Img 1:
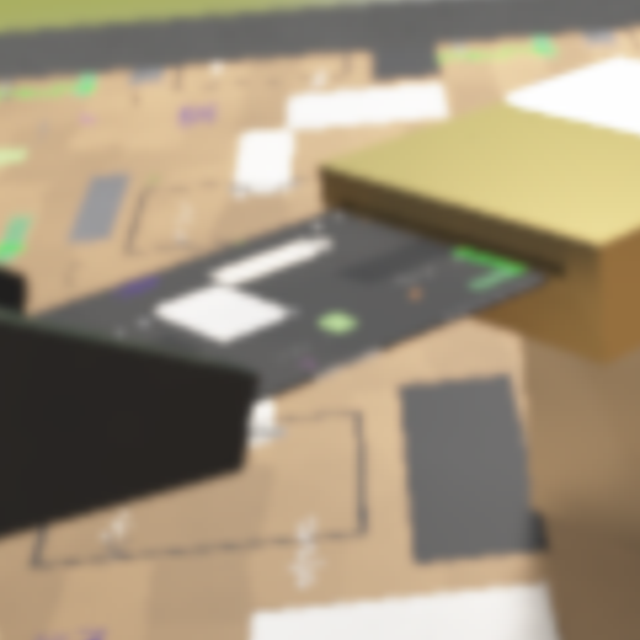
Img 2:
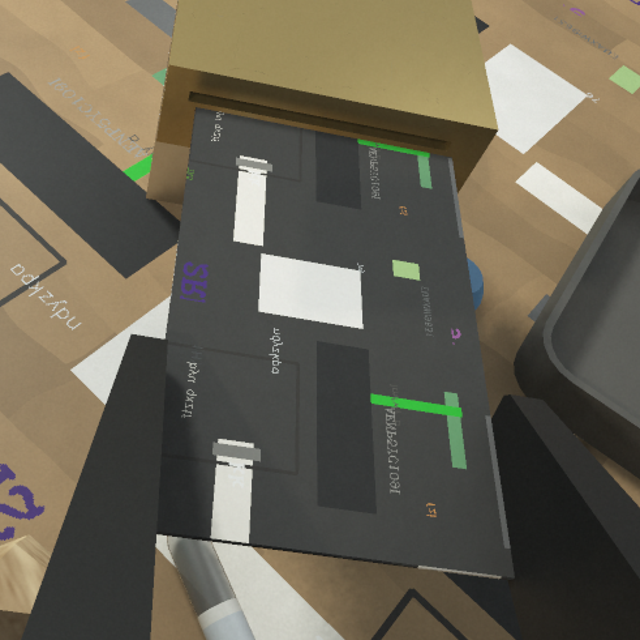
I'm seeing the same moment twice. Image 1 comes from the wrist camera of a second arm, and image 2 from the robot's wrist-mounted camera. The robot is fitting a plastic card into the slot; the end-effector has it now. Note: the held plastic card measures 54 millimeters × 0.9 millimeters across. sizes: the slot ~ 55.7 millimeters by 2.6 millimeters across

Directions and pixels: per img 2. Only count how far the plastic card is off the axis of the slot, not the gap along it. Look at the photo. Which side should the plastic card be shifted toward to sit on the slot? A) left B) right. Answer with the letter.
A
